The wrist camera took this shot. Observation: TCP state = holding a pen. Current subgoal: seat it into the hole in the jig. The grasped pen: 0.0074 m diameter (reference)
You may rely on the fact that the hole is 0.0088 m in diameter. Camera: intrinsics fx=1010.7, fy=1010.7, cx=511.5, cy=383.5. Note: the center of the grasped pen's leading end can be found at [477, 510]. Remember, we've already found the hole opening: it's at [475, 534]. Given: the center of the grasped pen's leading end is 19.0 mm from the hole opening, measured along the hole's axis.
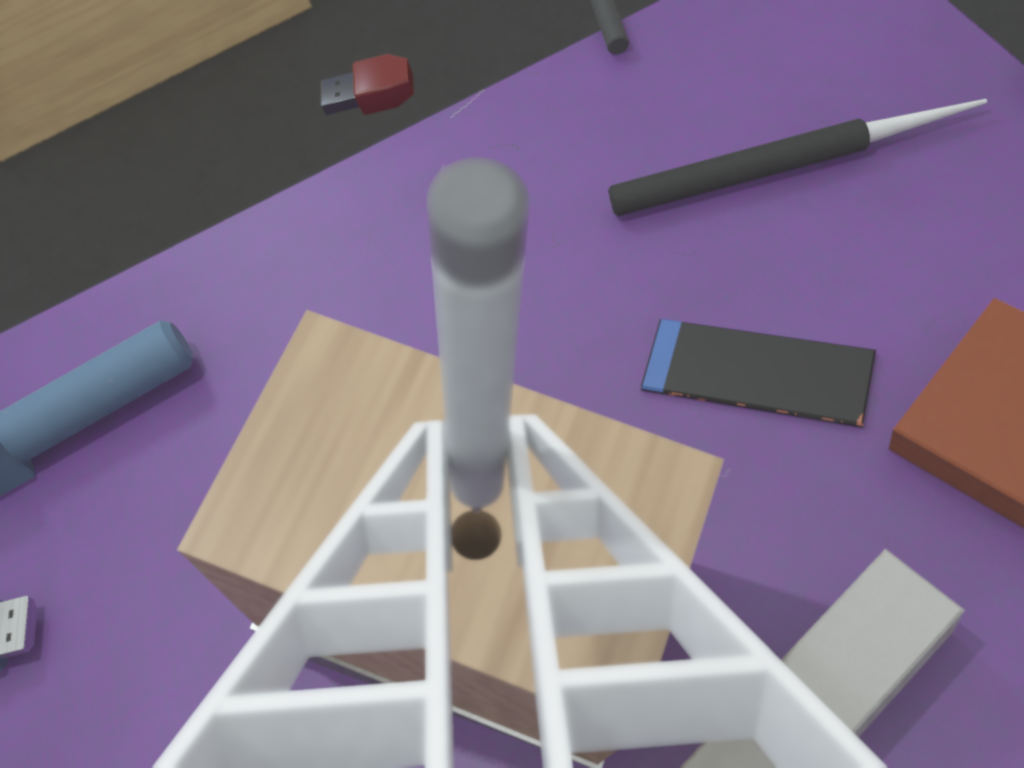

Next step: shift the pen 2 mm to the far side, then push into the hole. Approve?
No. Swing the pen's back end 3° to the far side, pivoting on its leading end. Then make that move, and slide it straight in.
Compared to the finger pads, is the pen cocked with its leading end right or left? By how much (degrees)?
Left, 1°
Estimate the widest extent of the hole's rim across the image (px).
52 px
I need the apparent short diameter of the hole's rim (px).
50 px
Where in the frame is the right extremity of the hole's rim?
[501, 533]
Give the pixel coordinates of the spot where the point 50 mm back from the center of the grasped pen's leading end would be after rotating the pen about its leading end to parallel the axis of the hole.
[472, 366]
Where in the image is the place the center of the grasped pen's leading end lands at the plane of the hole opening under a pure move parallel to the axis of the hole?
[478, 544]
